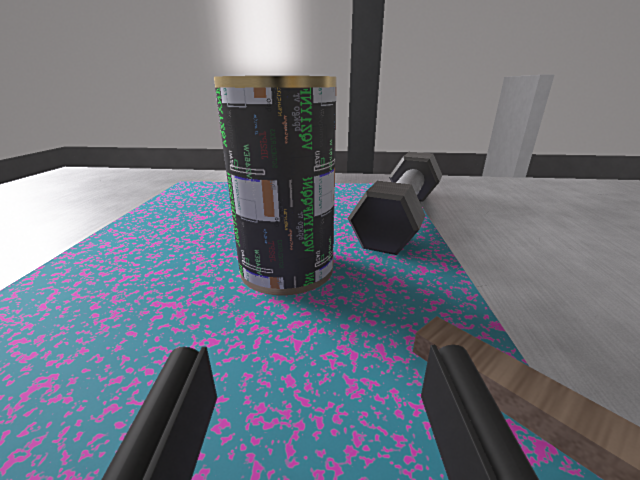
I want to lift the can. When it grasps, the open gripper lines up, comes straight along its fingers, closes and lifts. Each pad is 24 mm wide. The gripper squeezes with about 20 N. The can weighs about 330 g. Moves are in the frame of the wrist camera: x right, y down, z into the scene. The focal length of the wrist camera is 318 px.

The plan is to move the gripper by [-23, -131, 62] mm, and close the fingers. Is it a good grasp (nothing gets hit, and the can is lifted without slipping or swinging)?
Yes.

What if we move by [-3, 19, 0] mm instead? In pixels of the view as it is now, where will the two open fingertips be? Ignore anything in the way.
[204, 429] and [417, 427]

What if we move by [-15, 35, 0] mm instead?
[167, 476] and [379, 474]
